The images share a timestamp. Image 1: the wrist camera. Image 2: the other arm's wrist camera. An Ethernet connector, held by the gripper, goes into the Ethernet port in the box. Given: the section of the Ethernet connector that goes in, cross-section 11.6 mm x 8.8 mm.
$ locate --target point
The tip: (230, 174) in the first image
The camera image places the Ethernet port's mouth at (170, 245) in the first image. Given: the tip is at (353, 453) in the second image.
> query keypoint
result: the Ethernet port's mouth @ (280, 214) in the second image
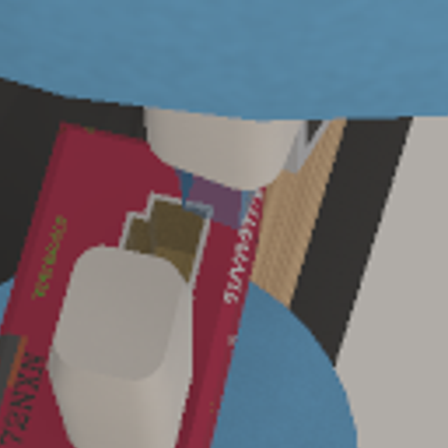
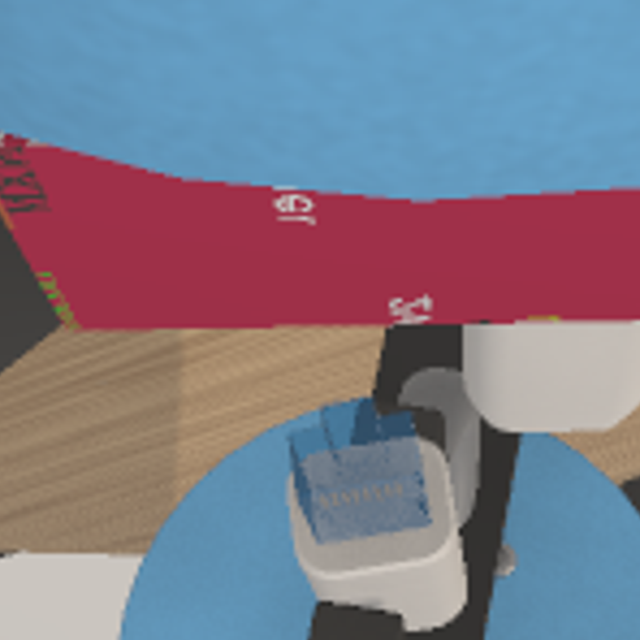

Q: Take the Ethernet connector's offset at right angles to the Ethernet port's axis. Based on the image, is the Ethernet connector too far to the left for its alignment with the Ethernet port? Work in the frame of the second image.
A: No
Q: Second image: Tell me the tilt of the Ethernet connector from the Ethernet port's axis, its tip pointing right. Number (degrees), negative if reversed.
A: -2
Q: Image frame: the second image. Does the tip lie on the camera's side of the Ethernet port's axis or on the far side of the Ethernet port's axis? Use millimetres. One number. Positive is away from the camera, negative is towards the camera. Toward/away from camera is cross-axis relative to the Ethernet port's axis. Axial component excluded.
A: -8.3
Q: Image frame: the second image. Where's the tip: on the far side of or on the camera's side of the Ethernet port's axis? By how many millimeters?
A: 8.3 mm to the camera's side
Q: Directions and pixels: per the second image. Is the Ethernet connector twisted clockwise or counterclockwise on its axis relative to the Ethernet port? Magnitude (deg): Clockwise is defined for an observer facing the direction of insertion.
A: 9° clockwise
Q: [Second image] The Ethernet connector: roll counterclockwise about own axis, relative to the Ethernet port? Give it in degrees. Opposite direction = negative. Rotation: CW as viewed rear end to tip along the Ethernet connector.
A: -9
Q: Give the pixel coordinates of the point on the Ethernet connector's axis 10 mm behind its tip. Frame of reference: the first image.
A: (231, 131)
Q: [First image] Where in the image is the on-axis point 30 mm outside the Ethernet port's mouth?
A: (167, 129)
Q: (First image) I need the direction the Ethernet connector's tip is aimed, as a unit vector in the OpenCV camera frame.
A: [-0.04, 0.27, 0.96]
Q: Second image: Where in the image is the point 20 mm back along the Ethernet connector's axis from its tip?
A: (375, 521)
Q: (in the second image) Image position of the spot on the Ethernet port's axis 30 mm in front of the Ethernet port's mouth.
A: (319, 377)
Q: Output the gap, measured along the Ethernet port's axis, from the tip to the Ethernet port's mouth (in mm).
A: 29.4
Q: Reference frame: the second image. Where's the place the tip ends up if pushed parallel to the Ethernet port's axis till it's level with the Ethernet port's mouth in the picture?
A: (323, 308)
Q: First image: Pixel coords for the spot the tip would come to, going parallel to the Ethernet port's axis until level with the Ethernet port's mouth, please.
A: (222, 281)
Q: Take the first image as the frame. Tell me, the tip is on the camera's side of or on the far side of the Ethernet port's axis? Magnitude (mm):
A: 4.9 mm to the camera's side
